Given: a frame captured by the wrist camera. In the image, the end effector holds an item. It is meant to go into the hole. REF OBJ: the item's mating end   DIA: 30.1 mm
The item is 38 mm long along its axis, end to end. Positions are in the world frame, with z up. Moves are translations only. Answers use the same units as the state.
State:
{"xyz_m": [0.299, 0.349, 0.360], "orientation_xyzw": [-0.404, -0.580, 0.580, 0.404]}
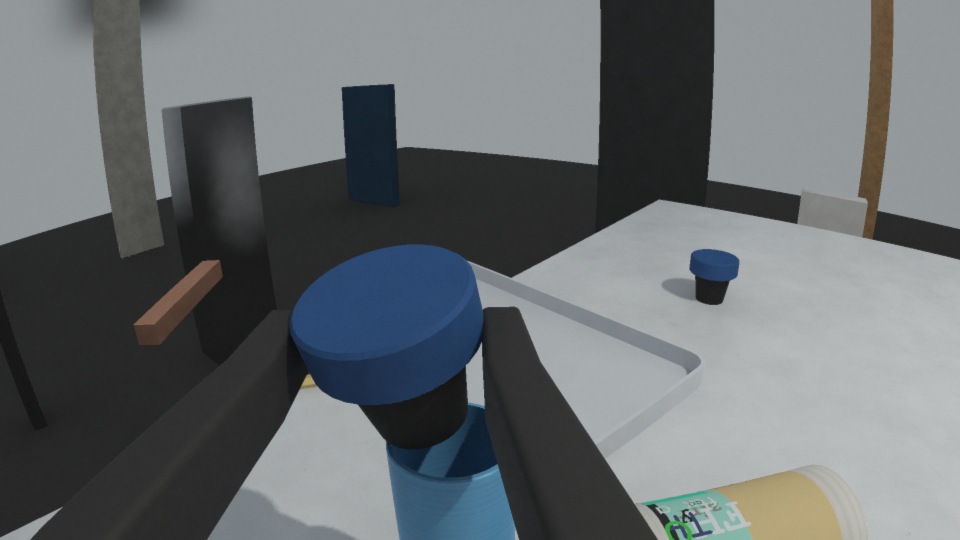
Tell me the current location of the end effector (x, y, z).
[0.299, 0.349, 0.360]
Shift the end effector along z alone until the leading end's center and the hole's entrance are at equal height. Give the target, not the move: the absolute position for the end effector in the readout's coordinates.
[0.299, 0.349, 0.356]
